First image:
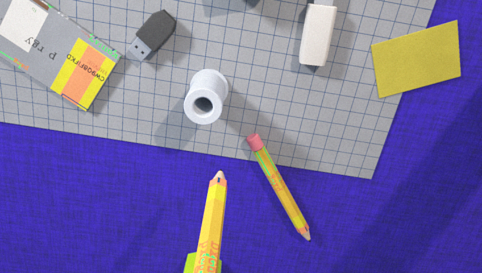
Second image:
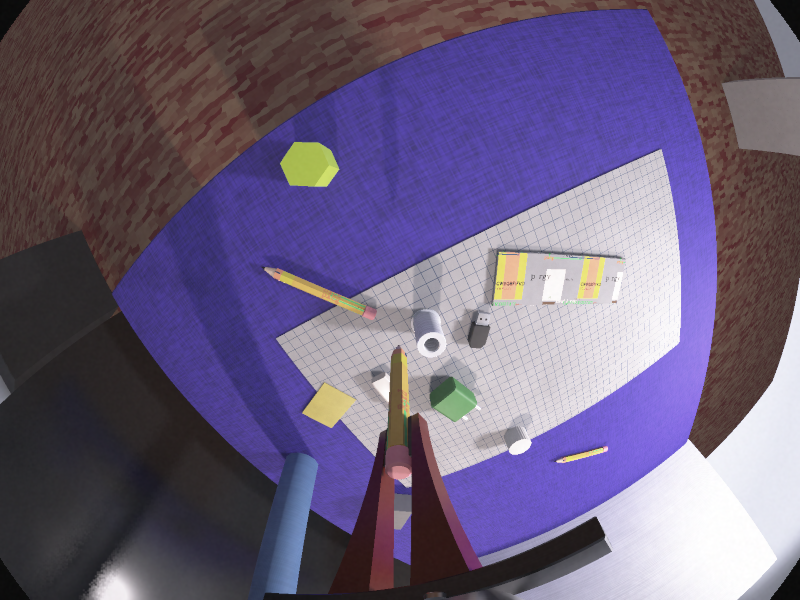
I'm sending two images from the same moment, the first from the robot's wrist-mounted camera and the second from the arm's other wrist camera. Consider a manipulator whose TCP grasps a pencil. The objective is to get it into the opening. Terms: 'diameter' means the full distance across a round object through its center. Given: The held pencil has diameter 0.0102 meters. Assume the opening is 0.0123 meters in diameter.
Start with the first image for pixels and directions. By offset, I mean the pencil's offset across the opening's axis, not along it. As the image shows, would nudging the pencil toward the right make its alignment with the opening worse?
Yes

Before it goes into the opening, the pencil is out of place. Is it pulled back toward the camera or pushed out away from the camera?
Pushed out

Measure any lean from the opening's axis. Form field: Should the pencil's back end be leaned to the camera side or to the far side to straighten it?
The back end should be leaned 5° to the camera side.

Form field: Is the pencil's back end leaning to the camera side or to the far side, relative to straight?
The back end leans 5° to the far side.
